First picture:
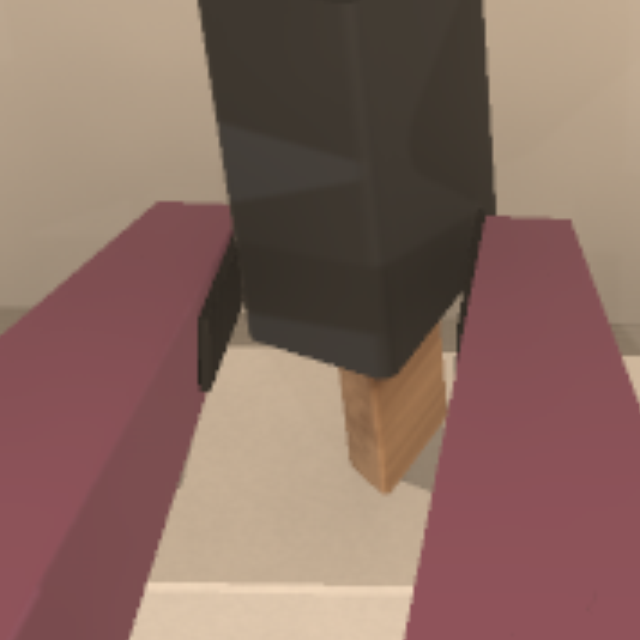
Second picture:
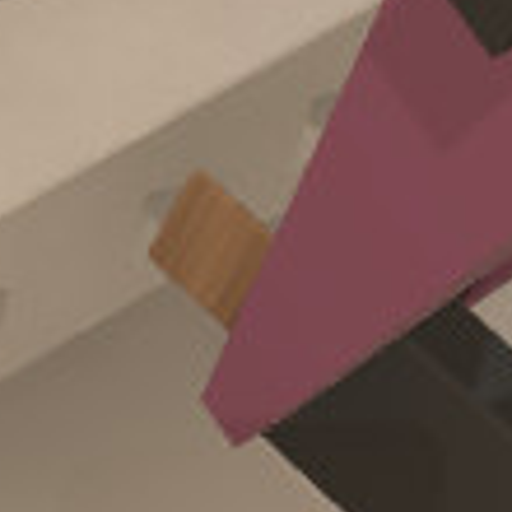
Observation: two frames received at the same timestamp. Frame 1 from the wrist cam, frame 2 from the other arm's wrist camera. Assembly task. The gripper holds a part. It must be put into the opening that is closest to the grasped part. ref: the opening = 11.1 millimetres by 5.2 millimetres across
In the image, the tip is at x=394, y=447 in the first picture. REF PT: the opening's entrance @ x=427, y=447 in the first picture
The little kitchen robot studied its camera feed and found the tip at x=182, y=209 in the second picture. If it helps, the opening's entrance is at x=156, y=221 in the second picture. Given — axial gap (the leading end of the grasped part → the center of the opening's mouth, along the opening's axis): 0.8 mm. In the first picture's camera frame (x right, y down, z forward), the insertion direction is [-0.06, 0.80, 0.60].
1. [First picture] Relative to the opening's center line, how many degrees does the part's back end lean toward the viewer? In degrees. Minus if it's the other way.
-1
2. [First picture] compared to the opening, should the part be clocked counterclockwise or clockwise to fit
counterclockwise
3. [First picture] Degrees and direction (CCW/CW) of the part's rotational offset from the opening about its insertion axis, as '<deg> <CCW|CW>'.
24 CW
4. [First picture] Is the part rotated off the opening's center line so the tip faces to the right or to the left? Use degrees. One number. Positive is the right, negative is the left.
2
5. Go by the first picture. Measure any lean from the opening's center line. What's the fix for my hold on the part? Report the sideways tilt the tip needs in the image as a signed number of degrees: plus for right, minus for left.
-2°
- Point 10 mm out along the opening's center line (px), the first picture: x=423, y=361
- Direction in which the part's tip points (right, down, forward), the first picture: [-0.02, 0.80, 0.59]
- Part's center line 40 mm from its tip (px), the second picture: x=475, y=473
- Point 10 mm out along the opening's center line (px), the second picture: x=223, y=287
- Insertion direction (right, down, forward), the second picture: [-0.61, -0.71, 0.35]
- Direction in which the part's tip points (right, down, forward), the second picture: [-0.64, -0.69, 0.33]
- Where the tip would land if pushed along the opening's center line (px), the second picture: x=177, y=204
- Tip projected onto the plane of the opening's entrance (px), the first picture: x=394, y=454
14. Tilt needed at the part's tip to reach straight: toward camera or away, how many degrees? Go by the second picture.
Away, 2°
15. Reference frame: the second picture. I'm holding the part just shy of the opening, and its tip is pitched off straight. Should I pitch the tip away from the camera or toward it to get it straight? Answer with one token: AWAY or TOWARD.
AWAY
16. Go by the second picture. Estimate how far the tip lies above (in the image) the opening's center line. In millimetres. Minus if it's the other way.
3
